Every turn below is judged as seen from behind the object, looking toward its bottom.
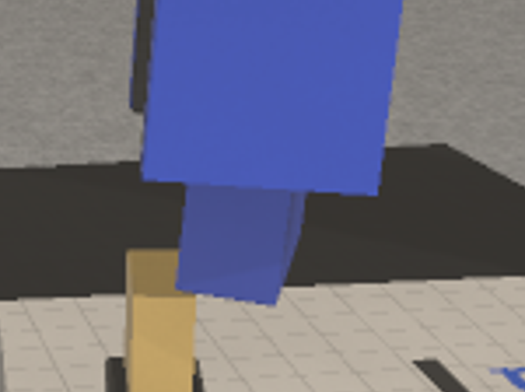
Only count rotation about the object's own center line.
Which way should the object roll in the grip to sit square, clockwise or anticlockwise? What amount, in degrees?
anticlockwise, 13°
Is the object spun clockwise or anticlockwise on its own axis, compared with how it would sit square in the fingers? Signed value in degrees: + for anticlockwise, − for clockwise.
-13
